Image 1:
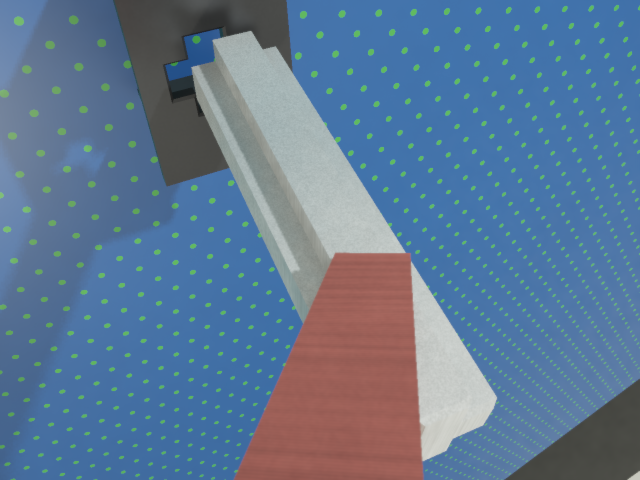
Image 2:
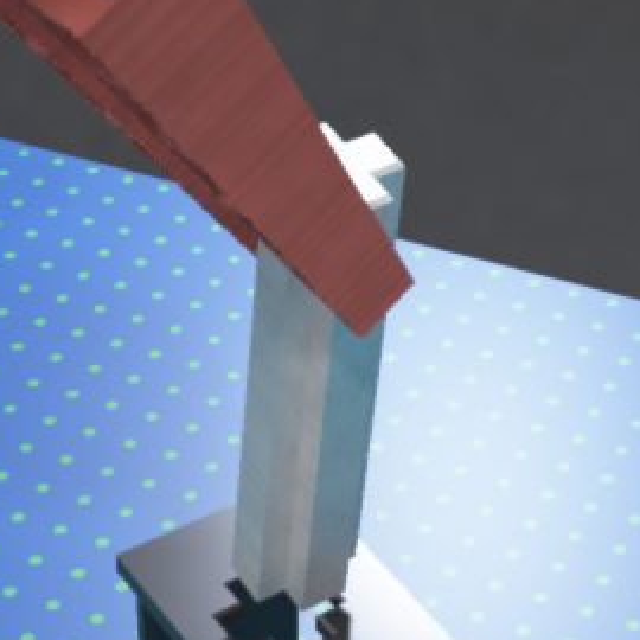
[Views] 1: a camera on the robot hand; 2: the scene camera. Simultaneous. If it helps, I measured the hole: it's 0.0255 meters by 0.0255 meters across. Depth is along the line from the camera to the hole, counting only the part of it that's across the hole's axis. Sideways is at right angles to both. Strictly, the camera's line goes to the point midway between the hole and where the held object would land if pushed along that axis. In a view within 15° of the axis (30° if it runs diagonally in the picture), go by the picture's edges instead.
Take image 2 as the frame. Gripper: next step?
Tilt the held peg's tail end 4° to the left and 8° away from the viewer, pivoting on its tip. Shift the held peg 3.2 mm to the left and 5.5 mm toward the viewer. Then guide it straight in.
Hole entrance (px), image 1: (211, 73)
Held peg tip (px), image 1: (234, 70)
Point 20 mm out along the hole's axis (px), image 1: (231, 105)
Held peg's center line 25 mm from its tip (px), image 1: (264, 124)
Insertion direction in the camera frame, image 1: [-0.40, -0.62, 0.67]
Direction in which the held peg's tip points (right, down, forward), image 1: [-0.40, -0.74, 0.55]
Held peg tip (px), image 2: (293, 565)
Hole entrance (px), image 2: (279, 607)
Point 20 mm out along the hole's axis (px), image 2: (278, 538)
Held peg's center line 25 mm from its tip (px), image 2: (301, 489)
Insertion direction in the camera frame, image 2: [-0.04, 0.88, 0.48]
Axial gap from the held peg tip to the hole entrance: 7.2 mm
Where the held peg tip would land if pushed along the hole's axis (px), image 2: (293, 589)
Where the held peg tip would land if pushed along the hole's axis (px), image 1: (227, 59)
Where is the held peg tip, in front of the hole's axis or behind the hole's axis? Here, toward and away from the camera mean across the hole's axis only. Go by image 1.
In front
